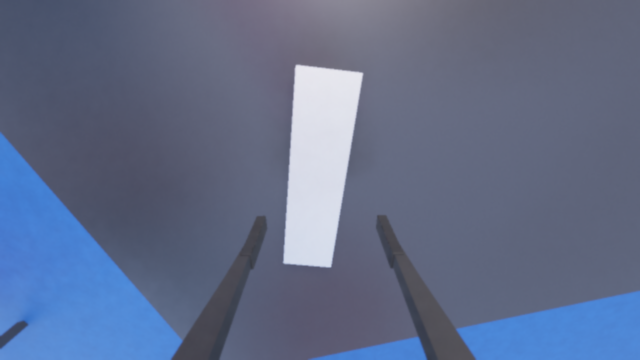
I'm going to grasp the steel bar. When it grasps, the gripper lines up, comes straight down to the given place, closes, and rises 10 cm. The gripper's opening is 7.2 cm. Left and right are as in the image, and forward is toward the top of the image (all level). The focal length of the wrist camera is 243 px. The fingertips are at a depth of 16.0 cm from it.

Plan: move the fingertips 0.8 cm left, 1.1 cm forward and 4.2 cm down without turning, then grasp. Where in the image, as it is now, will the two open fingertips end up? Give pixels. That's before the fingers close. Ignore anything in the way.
[266, 181] and [356, 180]

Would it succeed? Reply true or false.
true

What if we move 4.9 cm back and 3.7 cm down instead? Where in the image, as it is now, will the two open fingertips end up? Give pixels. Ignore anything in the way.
[280, 245] and [362, 244]

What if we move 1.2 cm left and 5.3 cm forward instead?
[237, 144] and [363, 143]
